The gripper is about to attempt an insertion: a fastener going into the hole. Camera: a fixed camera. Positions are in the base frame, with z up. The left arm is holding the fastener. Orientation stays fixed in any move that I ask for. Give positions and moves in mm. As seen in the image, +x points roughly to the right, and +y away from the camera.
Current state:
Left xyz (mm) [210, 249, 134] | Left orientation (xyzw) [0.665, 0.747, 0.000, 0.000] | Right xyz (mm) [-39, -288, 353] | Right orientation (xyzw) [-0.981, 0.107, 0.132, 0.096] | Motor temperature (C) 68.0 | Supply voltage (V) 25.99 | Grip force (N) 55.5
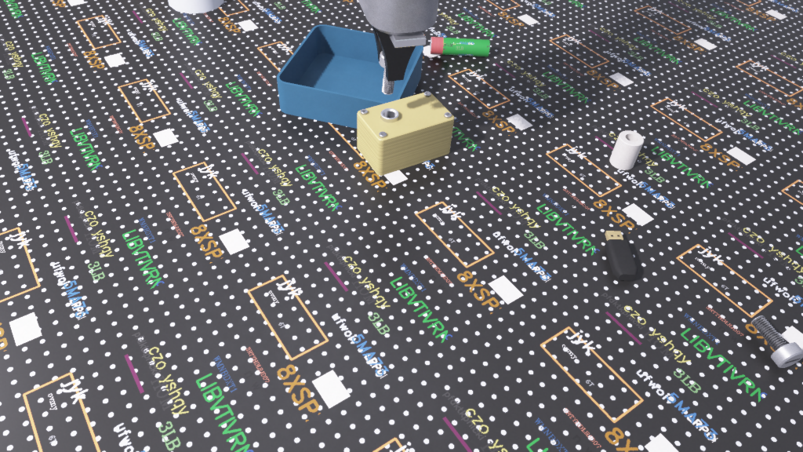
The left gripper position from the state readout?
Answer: [210, 249, 134]
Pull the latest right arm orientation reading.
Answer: [-0.981, 0.107, 0.132, 0.096]
